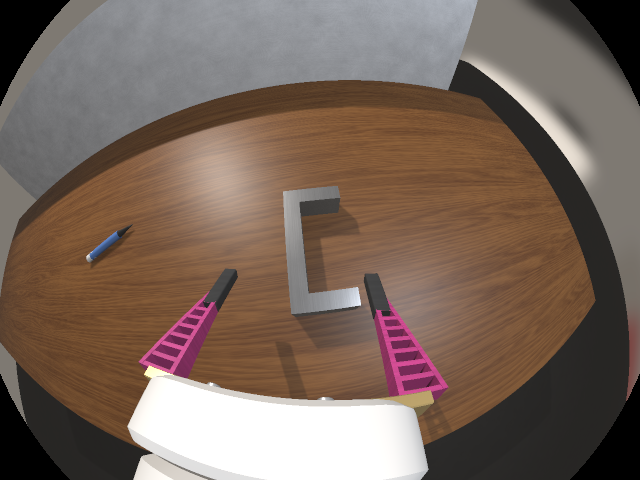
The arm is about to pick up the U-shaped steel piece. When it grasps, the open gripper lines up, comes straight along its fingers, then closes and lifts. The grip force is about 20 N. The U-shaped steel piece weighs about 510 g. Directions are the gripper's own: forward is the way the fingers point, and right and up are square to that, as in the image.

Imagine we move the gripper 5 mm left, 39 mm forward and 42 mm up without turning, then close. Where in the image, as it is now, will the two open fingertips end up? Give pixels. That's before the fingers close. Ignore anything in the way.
(242, 199) and (354, 200)

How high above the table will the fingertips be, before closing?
52 mm

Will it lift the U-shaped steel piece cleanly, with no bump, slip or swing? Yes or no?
No

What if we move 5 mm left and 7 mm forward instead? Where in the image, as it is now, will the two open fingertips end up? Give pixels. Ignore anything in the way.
(234, 268) and (355, 272)

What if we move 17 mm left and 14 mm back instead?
(207, 283) and (339, 290)

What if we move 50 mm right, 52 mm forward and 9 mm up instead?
(312, 232) and (409, 235)

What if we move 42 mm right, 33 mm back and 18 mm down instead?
(291, 331) and (429, 327)
